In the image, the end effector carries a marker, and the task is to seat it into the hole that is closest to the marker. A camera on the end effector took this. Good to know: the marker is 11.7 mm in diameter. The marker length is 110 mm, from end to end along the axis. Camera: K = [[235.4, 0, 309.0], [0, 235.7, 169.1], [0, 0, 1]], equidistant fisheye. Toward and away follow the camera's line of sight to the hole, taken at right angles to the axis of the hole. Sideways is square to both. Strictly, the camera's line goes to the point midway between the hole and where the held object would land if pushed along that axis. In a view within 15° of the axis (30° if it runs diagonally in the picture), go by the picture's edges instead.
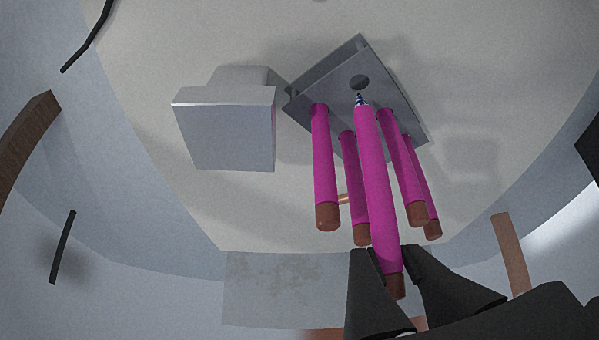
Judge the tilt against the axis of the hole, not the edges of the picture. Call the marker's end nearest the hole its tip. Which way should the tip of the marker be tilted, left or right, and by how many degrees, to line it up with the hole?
Left, 3.3 degrees
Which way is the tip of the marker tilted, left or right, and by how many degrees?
Right, 3.3 degrees
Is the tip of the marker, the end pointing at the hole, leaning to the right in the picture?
Yes
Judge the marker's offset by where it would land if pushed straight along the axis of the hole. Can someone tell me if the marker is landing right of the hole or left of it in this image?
It's landing left of it.
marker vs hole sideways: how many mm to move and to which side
2.7 mm, right
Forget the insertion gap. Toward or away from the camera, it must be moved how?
Away from the camera
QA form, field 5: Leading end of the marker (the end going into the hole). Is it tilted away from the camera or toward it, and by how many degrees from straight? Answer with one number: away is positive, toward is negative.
-7.9°
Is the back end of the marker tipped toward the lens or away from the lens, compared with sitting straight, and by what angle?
Away from the lens, 7.9°
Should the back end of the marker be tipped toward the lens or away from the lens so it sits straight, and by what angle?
Toward the lens, 7.9°
